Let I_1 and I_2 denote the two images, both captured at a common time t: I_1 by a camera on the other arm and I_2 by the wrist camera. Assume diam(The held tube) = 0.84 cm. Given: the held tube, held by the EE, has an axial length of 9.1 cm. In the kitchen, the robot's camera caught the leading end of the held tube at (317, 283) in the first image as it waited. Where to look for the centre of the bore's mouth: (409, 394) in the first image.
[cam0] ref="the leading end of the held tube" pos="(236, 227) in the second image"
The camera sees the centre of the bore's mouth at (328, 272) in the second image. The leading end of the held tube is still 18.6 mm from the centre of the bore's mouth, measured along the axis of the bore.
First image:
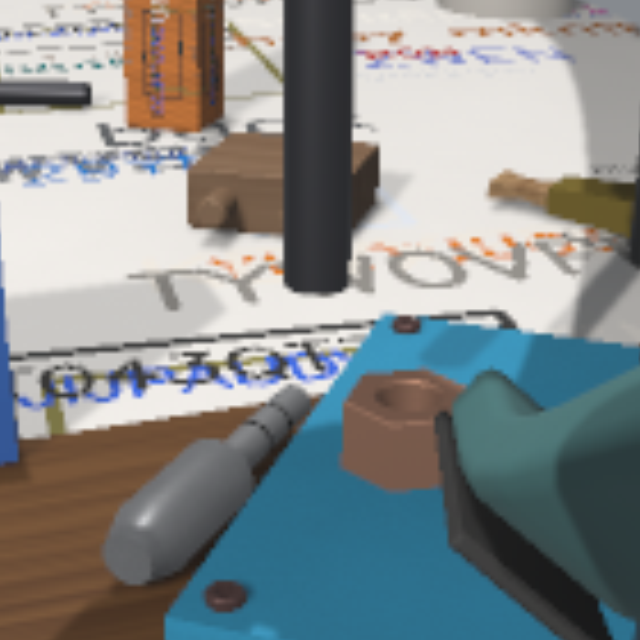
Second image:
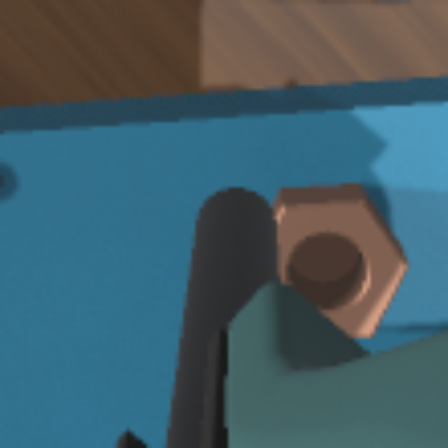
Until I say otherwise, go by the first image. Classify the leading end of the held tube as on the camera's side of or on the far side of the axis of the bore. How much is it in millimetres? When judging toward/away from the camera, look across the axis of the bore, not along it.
6.6 mm to the camera's side

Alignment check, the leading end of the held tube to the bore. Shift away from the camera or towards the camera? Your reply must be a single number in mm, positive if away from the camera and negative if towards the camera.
+6.6

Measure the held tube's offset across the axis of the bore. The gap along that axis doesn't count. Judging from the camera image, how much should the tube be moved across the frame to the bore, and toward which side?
12.4 mm toward the right

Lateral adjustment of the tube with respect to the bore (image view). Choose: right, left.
Right
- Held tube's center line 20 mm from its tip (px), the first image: (318, 131)
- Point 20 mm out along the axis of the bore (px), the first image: (414, 256)
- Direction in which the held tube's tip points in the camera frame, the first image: [-0.01, 0.91, 0.42]
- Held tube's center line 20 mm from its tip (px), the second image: (234, 274)
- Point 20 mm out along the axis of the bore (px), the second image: (336, 319)
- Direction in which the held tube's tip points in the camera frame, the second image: [0.05, -0.19, 0.98]
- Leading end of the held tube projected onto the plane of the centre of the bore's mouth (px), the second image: (237, 191)
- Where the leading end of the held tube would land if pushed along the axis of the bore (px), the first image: (316, 414)

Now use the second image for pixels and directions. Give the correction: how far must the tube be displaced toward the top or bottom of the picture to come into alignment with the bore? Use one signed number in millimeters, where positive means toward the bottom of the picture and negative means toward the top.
+9.5 mm

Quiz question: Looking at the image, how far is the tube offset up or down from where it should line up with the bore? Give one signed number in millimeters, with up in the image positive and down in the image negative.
+9.5 mm

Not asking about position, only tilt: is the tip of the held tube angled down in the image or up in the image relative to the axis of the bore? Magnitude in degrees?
0 deg

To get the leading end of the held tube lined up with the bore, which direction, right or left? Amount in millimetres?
10.5 mm right

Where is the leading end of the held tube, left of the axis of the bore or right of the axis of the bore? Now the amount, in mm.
10.5 mm left
